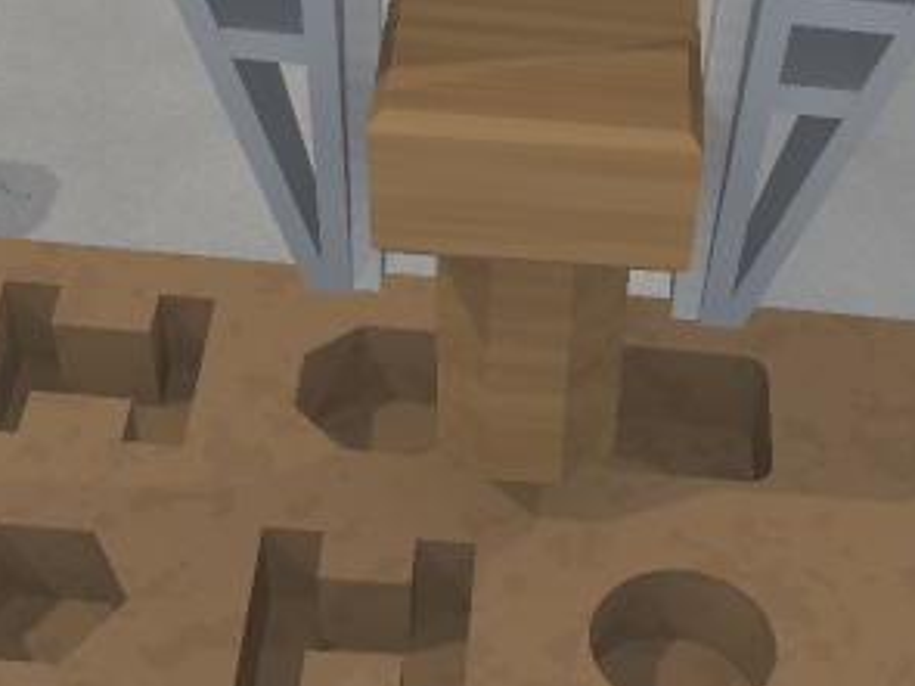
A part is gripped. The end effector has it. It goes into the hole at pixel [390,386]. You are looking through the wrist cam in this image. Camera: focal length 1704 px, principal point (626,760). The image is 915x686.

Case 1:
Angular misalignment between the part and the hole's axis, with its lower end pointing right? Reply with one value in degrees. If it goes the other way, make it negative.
1.3
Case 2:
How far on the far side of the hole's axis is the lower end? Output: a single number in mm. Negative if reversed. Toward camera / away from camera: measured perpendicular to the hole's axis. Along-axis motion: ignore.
-9.2
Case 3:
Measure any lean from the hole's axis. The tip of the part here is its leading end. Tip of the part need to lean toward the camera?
No
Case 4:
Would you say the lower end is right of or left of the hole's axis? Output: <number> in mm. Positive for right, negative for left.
11.5
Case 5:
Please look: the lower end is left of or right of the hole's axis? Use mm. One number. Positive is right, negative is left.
11.5
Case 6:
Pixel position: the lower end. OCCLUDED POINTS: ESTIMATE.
(527,422)
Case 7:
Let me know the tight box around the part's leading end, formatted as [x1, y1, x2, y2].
[438, 364, 613, 483]
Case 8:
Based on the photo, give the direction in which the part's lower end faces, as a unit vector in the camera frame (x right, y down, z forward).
[-0.08, 0.61, 0.79]
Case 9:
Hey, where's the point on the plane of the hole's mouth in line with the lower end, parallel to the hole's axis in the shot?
(523,470)
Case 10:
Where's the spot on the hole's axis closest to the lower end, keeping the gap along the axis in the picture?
(389,337)
